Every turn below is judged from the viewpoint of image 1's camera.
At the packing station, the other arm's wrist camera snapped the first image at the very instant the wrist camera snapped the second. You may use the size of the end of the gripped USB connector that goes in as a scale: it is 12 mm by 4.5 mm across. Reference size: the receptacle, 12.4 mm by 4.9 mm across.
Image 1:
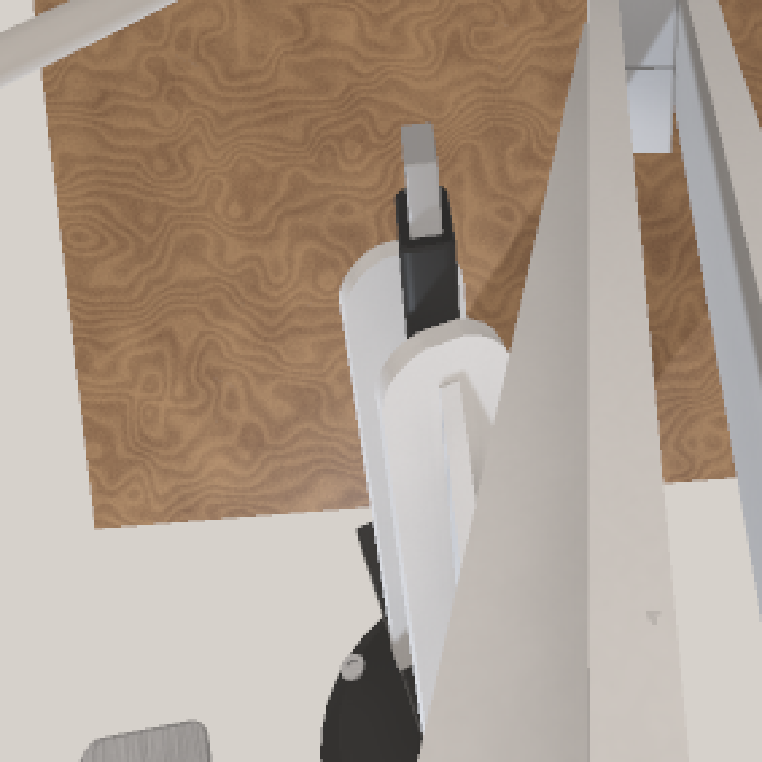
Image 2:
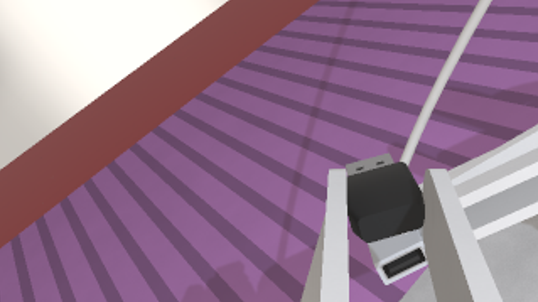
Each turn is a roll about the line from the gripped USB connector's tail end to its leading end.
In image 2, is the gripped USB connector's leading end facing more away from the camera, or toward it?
Away
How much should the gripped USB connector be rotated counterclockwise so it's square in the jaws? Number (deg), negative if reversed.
14
